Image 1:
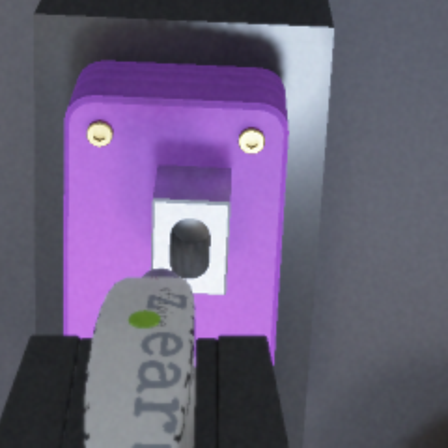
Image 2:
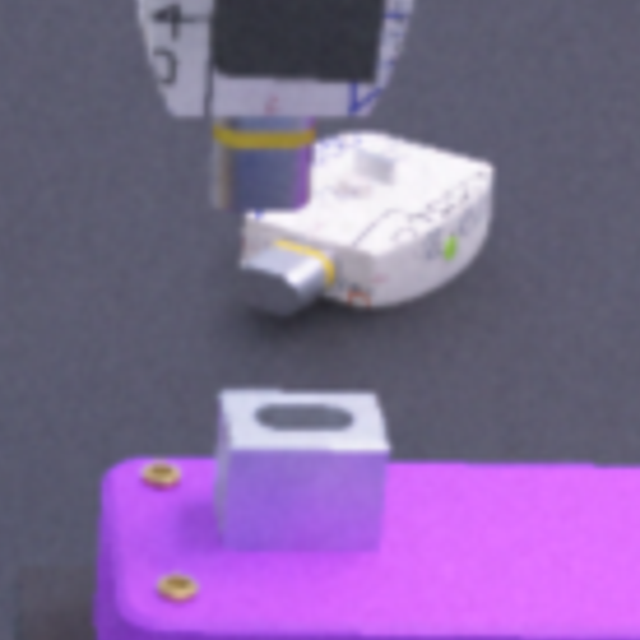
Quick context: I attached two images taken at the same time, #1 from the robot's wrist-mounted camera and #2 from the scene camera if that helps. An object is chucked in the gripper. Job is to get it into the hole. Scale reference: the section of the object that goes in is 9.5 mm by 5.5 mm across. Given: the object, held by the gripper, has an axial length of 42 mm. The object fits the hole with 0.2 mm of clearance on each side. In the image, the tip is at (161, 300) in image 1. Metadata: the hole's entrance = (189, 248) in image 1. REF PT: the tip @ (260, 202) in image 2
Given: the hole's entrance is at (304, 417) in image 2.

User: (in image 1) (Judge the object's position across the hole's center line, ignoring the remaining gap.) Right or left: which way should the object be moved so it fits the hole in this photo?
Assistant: right
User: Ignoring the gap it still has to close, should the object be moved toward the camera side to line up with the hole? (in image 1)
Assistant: No
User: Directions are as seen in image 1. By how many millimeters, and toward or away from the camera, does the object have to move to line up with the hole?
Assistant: 6 mm away from the camera.
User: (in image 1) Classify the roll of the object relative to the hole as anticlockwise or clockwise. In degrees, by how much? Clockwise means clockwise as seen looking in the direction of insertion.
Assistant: Anticlockwise, 2 deg
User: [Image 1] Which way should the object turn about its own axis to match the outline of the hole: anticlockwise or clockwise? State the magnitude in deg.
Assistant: Clockwise, 2 deg
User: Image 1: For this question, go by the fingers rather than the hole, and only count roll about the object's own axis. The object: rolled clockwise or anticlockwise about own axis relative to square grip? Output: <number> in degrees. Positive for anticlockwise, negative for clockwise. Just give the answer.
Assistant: 0
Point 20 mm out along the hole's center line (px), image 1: (183, 327)
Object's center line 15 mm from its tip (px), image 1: (152, 371)
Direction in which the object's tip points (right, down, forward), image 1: [0.02, -0.29, 0.96]
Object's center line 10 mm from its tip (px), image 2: (266, 102)
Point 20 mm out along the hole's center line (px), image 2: (319, 225)
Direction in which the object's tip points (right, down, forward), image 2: [-0.05, 0.93, 0.36]
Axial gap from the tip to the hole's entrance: 23 mm
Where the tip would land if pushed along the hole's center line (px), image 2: (244, 429)
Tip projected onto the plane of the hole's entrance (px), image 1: (171, 210)
